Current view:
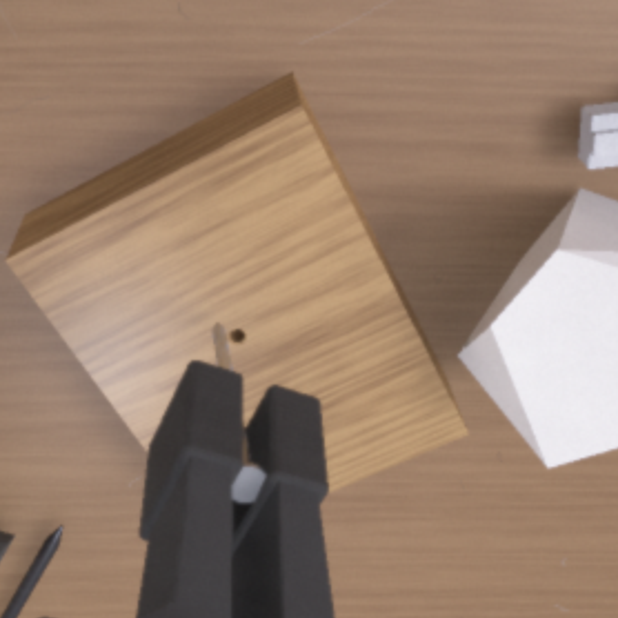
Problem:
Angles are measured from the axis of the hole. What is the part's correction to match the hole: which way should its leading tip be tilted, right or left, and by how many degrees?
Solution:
Right, 4.0 degrees
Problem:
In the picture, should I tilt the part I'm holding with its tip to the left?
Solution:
No
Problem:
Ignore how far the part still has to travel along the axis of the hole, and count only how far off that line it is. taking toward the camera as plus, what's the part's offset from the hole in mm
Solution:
+5 mm
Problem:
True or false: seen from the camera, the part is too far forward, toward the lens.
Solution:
True
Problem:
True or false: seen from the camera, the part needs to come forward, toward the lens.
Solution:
False
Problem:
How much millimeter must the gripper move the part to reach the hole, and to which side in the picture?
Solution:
4 mm to the right
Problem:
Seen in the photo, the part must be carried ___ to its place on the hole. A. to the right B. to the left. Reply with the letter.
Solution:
A
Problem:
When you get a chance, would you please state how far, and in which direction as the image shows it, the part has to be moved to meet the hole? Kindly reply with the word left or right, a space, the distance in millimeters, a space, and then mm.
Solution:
right 4 mm
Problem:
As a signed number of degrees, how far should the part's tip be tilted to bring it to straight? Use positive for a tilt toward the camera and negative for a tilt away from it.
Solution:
+7.0°
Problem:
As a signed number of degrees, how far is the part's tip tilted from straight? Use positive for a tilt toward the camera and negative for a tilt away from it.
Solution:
-7.0°
